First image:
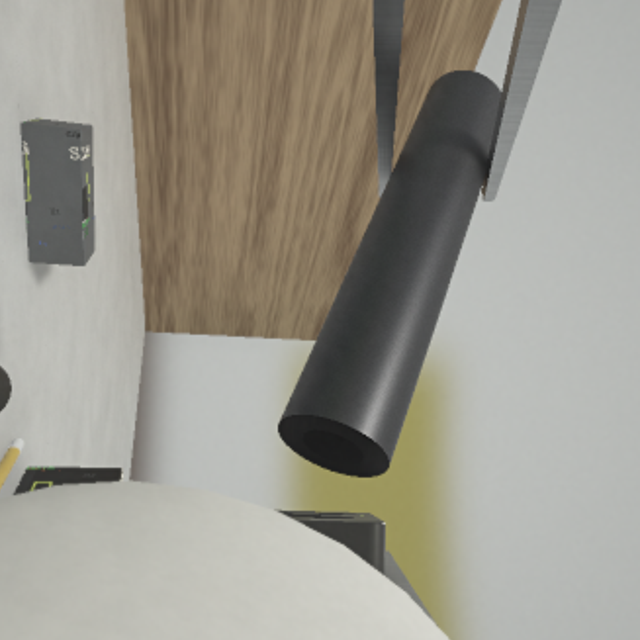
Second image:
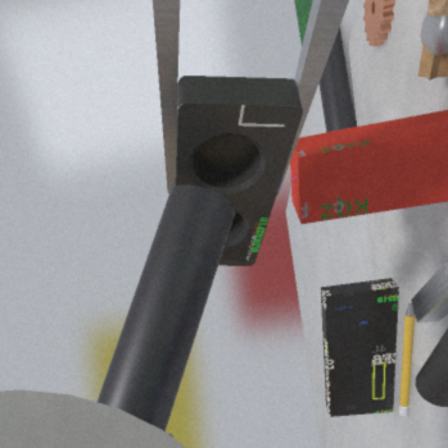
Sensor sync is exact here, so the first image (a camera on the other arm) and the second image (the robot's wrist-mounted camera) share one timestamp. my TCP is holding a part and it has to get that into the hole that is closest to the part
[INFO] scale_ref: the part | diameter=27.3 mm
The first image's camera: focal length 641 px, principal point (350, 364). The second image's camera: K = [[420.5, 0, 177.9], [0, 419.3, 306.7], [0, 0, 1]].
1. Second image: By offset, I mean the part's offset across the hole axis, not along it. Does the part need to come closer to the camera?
Yes.
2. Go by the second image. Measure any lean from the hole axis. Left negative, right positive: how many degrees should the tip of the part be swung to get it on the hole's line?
-20°
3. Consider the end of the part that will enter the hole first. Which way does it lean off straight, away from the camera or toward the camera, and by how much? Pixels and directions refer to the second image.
Toward the camera, 19°
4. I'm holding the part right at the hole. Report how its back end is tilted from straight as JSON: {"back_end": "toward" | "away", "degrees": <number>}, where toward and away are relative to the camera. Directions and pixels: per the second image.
{"back_end": "away", "degrees": 19}
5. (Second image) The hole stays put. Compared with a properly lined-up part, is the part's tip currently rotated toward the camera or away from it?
The tip is rotated 19° toward the camera.
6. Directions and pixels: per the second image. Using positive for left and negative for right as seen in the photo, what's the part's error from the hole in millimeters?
+10 mm
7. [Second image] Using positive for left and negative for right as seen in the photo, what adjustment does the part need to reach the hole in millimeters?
-10 mm
